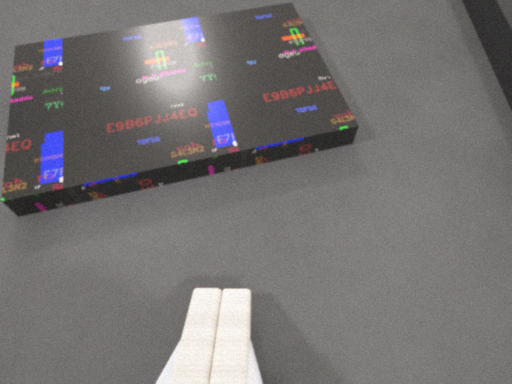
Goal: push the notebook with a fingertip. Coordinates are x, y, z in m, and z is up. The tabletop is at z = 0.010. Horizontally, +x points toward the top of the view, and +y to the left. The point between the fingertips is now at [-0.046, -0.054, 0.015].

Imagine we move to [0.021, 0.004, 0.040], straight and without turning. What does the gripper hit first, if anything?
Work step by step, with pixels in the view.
Path of the gripper's tip: [222, 300] to [58, 83]
Height above the table: 0.005 m to 0.030 m
Nothing is in the way.
Answer: Nothing

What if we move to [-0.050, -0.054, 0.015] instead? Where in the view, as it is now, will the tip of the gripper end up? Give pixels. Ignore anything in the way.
[221, 313]

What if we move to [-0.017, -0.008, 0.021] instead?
[88, 208]
